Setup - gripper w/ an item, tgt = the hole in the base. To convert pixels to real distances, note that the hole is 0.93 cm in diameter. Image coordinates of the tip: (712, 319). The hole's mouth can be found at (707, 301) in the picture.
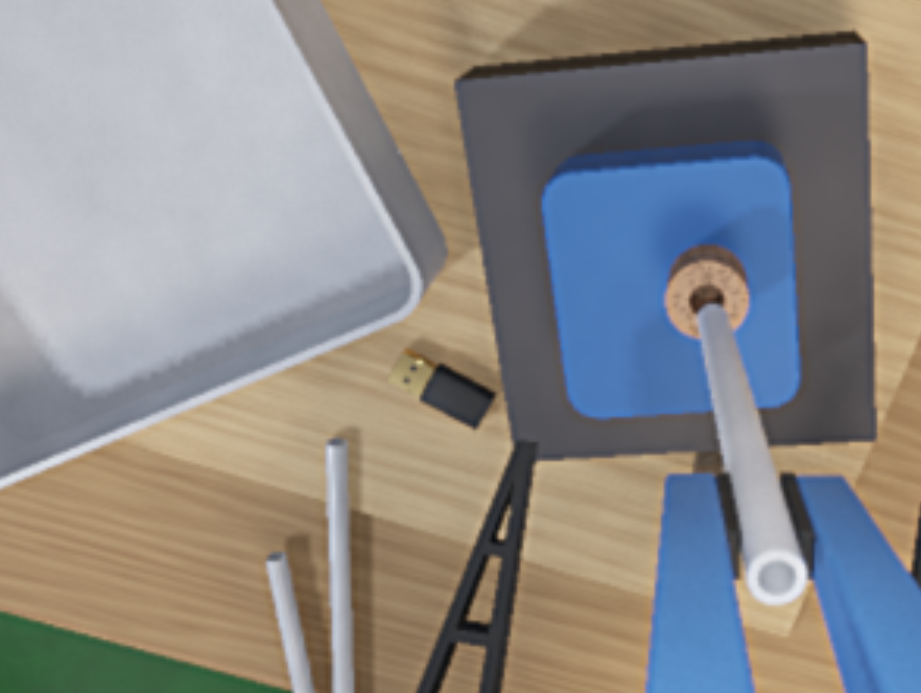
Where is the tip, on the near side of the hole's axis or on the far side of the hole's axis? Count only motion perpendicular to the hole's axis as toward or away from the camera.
Near side
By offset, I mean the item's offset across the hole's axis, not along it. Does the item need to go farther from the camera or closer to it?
Farther from the camera, by 8.1 mm.
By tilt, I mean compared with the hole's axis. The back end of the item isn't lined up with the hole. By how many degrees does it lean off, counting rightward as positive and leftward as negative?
+3°
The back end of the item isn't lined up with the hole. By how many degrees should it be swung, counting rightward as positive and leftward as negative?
-3°
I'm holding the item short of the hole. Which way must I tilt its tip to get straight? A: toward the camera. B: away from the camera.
A
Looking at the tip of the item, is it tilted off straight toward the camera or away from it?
Away
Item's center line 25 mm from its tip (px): (720, 348)
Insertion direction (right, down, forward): [0.06, -0.38, 0.92]
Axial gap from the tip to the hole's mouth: 34.2 mm
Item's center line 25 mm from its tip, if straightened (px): (712, 362)
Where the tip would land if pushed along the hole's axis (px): (713, 271)
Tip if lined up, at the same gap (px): (706, 352)
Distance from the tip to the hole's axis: 8.2 mm
